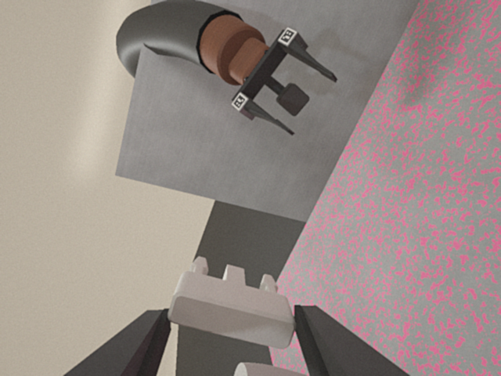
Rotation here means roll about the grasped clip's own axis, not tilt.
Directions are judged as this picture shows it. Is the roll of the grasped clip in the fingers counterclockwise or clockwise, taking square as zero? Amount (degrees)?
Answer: clockwise, 17 deg

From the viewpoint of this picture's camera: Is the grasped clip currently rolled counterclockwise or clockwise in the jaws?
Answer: clockwise

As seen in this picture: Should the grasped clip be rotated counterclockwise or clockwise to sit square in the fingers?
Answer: counterclockwise
